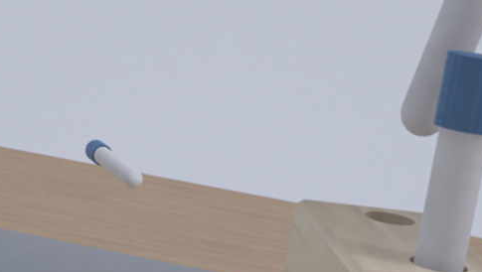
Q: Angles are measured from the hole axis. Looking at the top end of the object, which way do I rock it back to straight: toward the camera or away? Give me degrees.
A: Away from the camera, 3°
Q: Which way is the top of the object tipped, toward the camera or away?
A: toward
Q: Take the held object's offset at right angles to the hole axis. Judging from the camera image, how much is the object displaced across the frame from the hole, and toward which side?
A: 2 mm toward the right
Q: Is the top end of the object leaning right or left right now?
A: Right
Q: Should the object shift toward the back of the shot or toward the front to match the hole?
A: Toward the back
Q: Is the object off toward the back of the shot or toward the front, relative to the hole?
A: Toward the front
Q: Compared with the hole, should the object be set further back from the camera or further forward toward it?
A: Further back
